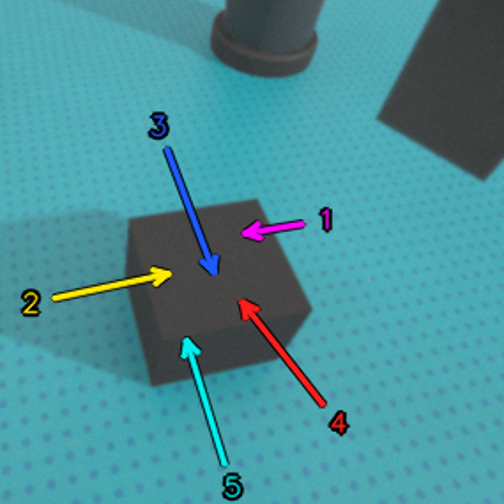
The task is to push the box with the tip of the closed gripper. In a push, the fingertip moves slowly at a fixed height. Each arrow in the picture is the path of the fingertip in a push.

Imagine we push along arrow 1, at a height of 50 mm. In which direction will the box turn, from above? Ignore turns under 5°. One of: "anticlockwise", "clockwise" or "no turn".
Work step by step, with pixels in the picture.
The push goes from [302, 223] to [245, 233].
In the picture, it goes mostly left.
The center of mass is at [205, 290]. Projected to the push's height, it's at [213, 265].
The push's line passes above the center of mass.
Pushing left, above the center of mass, turns it counterclockwise.
Answer: anticlockwise
